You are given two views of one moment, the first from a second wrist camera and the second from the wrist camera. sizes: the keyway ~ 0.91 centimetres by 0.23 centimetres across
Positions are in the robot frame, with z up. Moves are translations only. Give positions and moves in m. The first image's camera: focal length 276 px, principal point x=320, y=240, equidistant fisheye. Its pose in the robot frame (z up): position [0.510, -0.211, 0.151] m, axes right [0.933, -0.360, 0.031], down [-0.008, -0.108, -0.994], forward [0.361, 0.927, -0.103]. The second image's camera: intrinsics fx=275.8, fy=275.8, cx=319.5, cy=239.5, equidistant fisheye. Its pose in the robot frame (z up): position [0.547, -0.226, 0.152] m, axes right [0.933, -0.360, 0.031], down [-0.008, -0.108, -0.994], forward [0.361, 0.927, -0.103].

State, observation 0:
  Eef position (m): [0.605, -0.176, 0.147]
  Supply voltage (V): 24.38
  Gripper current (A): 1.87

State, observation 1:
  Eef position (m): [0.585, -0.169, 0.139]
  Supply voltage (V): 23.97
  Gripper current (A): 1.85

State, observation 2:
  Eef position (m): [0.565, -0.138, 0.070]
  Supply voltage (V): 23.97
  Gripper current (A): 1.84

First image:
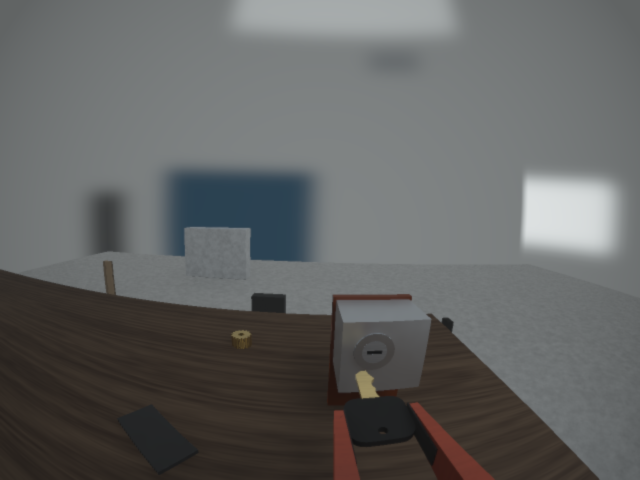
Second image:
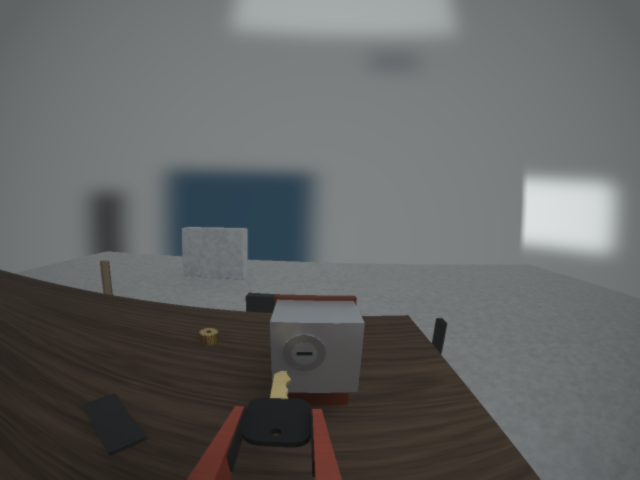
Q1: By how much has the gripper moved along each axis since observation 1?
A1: [-0.020, 0.031, -0.069]
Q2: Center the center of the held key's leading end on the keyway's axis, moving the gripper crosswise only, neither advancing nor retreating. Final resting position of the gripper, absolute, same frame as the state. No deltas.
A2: [0.575, -0.141, 0.071]
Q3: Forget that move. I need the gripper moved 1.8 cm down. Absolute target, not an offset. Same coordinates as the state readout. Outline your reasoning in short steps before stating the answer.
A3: Now at [0.565, -0.138, 0.070]
Move by [0.000, 0.000, -0.018]
x: 0.565 + 0.000 = 0.565
y: -0.138 + 0.000 = -0.138
z: 0.070 - 0.018 = 0.052
So: [0.565, -0.138, 0.052]
